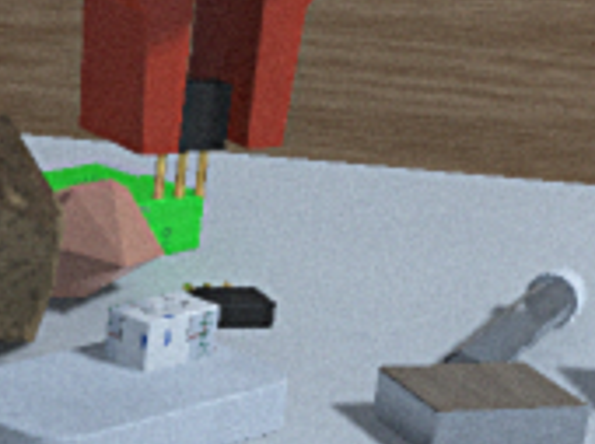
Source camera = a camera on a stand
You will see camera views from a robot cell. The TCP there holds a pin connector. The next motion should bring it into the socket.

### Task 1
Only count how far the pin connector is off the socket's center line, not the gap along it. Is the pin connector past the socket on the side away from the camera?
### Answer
No
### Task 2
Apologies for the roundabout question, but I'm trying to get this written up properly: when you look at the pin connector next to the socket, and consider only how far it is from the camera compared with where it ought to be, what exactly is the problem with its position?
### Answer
It's too close to the camera
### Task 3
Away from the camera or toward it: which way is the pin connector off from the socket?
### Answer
toward
